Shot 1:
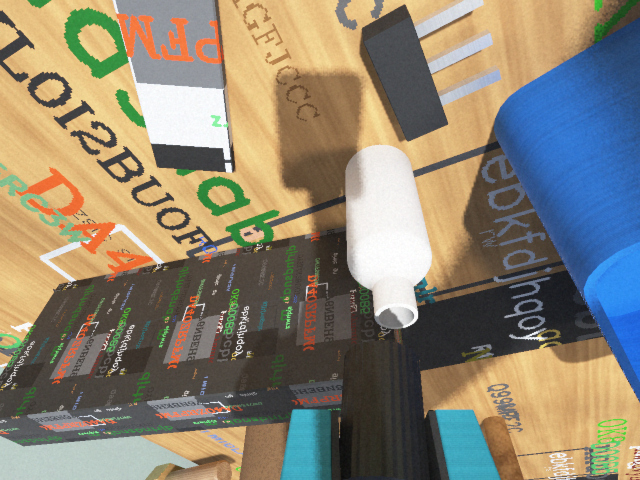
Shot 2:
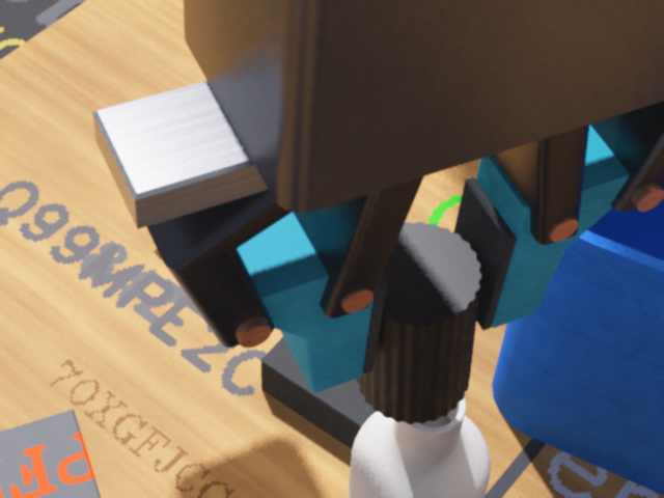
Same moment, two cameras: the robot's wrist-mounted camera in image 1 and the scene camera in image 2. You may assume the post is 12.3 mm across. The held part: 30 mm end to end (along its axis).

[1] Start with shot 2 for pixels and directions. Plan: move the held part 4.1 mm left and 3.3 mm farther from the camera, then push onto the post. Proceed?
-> No. That move goes the wrong way. Tilt the held part's rear end 3.4° right, pivoting on its leading end. Shift the held part 4.1 mm right and 3.3 mm farther from the camera. Then guide it straight on.
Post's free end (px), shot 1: [396, 317]
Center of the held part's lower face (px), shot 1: [381, 360]
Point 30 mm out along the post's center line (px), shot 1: [410, 426]
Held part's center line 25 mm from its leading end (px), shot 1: [382, 466]
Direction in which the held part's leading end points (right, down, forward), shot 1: [0.10, -0.69, 0.72]
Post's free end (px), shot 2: [432, 403]
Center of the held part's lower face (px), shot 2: [412, 373]
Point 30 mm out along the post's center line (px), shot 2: [450, 306]
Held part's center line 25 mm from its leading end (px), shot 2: [416, 290]
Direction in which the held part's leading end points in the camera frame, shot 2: [0.04, 0.60, 0.80]
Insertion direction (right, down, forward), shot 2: [-0.03, 0.61, 0.79]
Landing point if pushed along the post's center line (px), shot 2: [406, 414]
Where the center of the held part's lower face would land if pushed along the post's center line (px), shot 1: [377, 317]
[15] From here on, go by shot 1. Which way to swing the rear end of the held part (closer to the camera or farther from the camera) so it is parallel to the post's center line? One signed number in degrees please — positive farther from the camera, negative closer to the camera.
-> 1.1
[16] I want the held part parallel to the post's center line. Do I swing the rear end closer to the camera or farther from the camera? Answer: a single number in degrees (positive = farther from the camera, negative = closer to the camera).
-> 1.1
